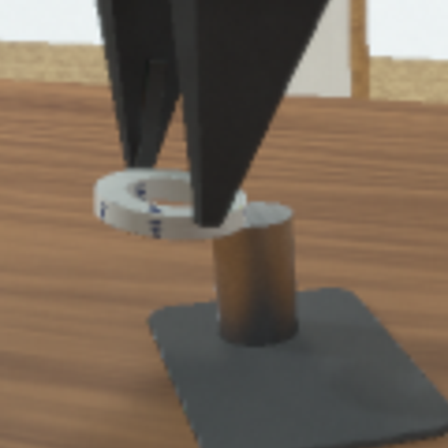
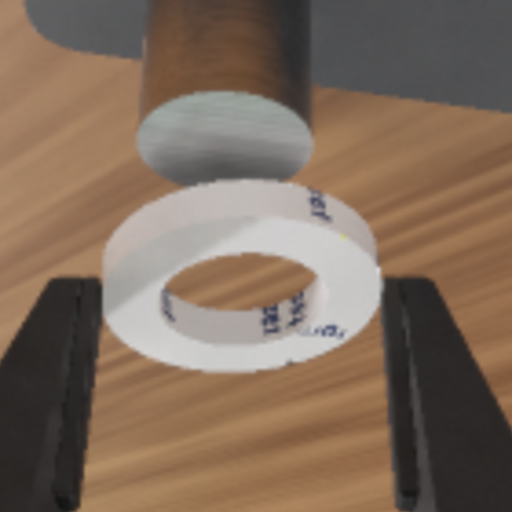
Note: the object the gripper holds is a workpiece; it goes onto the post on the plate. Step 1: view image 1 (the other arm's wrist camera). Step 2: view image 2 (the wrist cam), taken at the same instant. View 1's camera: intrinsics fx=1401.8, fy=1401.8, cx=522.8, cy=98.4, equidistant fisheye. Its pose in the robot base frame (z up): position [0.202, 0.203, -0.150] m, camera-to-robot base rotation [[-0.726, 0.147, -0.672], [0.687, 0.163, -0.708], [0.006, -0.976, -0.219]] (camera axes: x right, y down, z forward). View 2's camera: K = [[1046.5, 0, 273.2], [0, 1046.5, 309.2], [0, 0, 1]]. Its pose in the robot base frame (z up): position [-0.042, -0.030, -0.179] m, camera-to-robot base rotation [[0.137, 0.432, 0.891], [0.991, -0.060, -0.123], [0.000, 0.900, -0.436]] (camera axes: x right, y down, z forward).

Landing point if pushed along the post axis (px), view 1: (170, 230)
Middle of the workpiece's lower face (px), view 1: (169, 215)
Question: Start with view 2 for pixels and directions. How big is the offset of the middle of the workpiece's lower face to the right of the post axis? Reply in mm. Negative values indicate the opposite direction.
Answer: 2
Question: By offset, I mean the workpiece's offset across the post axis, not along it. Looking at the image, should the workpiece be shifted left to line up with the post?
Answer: Yes
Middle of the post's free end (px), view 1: (251, 214)
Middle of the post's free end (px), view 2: (225, 146)
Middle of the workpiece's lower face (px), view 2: (240, 266)
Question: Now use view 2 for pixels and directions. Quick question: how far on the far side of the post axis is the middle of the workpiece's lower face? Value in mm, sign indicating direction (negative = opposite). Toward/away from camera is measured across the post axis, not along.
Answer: 20
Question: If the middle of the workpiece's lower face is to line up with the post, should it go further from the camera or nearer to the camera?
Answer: Nearer
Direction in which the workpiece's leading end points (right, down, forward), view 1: [-0.14, 0.97, 0.21]
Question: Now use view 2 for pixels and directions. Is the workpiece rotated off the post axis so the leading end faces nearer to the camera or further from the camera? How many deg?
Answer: 7 degrees further
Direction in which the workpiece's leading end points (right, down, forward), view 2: [-0.07, -0.84, 0.54]
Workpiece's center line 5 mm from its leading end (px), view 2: (242, 301)
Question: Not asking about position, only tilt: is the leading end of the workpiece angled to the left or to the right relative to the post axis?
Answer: Left
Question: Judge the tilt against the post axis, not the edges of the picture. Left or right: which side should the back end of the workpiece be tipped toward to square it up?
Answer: Left
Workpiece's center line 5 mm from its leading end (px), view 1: (171, 192)
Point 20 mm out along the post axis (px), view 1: (248, 125)
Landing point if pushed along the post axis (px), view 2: (240, 241)
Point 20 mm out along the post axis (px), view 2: (220, 322)
